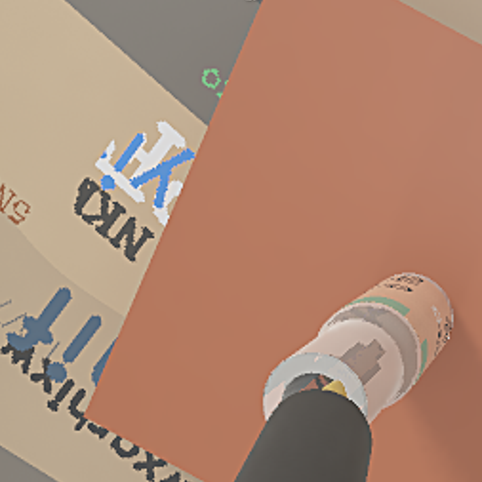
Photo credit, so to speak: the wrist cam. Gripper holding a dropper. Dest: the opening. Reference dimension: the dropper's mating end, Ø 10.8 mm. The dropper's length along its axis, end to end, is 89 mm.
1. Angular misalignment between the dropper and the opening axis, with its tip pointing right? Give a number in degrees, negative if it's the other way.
-8

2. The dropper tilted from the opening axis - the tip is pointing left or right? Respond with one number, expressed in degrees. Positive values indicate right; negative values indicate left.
-8

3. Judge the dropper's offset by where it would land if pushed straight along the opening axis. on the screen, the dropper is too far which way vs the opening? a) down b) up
b

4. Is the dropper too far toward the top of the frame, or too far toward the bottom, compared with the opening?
Too far toward the top

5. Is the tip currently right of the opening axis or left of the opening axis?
right

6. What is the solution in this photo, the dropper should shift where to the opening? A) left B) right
A
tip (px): (337, 386)
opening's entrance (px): (314, 406)
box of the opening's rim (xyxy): [281, 373, 347, 438]
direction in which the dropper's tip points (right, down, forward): [0.00, -0.26, 0.97]
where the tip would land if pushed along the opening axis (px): (347, 376)
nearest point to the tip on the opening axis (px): (302, 417)
